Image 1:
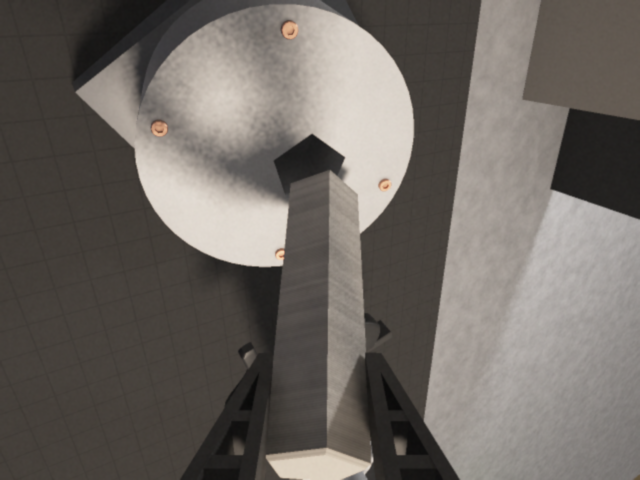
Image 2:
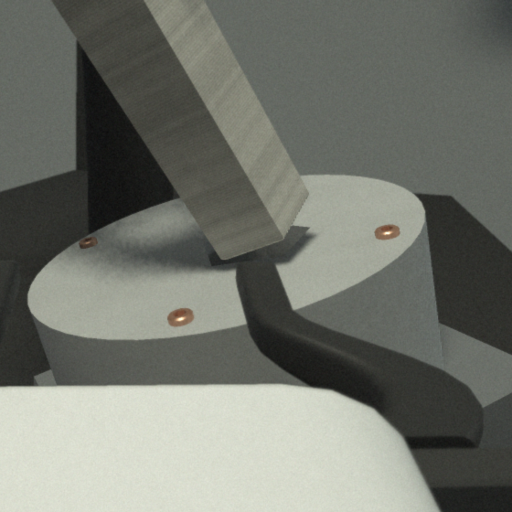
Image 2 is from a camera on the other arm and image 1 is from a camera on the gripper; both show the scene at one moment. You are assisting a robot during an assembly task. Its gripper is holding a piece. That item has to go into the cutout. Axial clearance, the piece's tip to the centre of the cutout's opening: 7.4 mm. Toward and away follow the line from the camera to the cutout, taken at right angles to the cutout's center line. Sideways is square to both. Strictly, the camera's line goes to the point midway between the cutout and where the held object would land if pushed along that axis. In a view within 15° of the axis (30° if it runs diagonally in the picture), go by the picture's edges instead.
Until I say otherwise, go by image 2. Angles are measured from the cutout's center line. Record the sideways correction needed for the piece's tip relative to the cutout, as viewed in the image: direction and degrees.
Left, 17°
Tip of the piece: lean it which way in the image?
Left
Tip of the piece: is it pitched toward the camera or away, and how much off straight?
Away, 10°
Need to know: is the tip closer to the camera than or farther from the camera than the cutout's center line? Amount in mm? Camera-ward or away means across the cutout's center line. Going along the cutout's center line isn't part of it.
8.8 mm closer
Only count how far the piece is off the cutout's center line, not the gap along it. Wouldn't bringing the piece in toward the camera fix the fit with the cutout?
No
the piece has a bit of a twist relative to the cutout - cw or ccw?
cw
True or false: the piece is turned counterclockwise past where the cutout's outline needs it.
False
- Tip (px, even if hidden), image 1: [322, 194]
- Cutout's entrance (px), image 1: [309, 169]
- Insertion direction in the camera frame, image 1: [-0.25, -0.59, 0.77]
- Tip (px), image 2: [260, 225]
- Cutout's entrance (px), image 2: [253, 242]
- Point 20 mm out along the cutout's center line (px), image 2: [238, 172]
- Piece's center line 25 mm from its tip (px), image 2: [212, 146]
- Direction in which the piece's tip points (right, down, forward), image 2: [0.51, 0.73, 0.46]
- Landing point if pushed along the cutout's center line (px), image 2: [265, 251]
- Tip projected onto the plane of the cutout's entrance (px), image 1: [318, 186]
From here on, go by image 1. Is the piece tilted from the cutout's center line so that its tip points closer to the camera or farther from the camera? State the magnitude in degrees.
5 degrees closer
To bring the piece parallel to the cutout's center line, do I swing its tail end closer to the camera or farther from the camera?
Closer
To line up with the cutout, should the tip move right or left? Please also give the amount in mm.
0.1 mm left
